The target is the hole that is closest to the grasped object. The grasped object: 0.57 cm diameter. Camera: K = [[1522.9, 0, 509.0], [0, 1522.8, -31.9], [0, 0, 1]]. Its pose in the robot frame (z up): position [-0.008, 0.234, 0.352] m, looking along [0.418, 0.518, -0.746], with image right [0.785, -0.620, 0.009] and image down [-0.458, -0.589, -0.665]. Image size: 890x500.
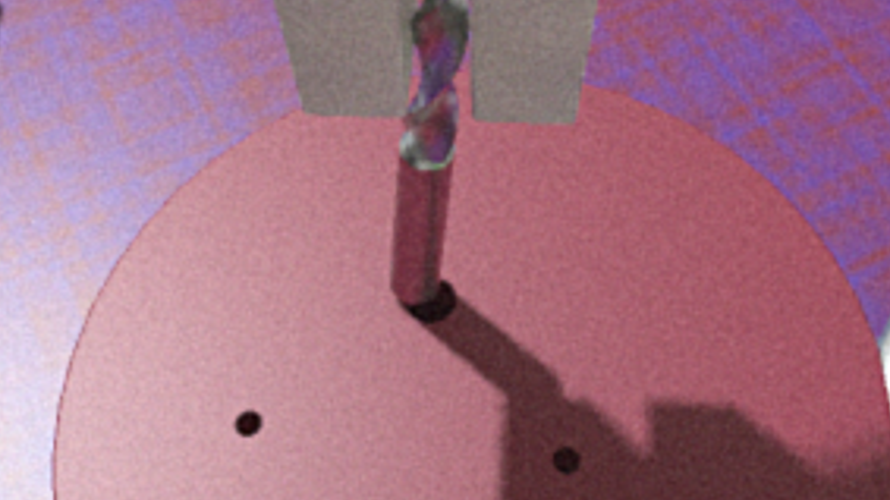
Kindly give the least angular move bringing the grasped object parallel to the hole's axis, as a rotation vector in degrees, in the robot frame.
[-4, -3, 0]

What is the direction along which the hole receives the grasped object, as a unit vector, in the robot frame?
[0.00, 0.00, -1.00]

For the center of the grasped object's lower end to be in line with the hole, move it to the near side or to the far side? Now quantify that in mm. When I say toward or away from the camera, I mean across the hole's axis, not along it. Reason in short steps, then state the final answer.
Bottom at (414,284), hole at (430,299)
Gap along the axis ≈ 1.1 mm
Pushed straight in, it lands at (414,289)
Its miss has a component of 11.7 px to the far side
Scale that way ≈ 7.8 px/mm
Offset = 11.7 / 7.8 = 1.5 mm
So: Near side, 1.5 mm

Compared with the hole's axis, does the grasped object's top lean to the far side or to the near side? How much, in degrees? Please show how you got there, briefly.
If it were straight, the grasped object would be seen about 30° from end-on
It's seen about 29° from end-on
Its top leans 30 - 29 = 1° to the near side, so its bottom points to the far side
So: Near side, 1 degree

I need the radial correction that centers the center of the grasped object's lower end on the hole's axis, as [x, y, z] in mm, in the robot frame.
[0.7, -2.2, 0.0]

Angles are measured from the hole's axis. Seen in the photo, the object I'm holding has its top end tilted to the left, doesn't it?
No
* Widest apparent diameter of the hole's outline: 53 px
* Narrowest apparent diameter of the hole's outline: 47 px
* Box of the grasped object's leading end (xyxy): [394, 266, 434, 301]
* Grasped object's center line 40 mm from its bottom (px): (434,71)
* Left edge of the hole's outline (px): (404,301)
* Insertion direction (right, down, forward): [-0.01, 0.67, 0.75]
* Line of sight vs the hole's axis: 30 degrees
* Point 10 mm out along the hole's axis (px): (427,253)
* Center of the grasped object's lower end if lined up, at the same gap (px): (430,294)
